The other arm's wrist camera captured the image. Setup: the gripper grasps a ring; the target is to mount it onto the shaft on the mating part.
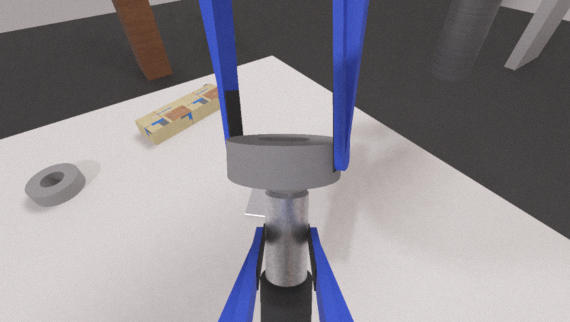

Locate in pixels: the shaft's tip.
(286, 187)

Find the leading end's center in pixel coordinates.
(283, 174)

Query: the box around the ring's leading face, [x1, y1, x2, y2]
[227, 163, 340, 190]

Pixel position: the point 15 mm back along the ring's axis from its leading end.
(284, 143)

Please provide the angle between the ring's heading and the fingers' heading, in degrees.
6°

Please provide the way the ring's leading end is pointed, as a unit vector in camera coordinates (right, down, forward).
[0.00, 0.98, 0.19]

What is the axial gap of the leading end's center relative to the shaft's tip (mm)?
7.4 mm

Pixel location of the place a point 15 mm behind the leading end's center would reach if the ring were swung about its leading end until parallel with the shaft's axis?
(284, 143)

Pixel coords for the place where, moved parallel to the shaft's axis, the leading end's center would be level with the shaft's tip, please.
(283, 189)

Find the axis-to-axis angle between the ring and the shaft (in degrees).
0°
